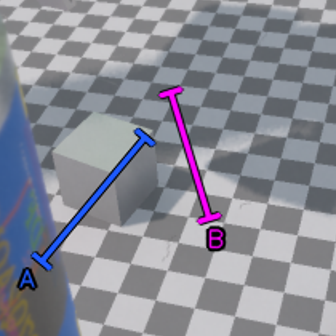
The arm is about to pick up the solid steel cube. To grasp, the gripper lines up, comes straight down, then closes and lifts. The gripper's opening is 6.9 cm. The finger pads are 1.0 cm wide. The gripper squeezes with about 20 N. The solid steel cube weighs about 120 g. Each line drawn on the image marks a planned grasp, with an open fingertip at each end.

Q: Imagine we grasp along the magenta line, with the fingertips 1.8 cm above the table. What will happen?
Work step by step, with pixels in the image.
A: Open fingertips: [170, 92] and [209, 218]
Way in: clear.
Between the pads: nothing. They close 0.6 cm to the side of it.
Answer: The fingers miss it, and close on air.
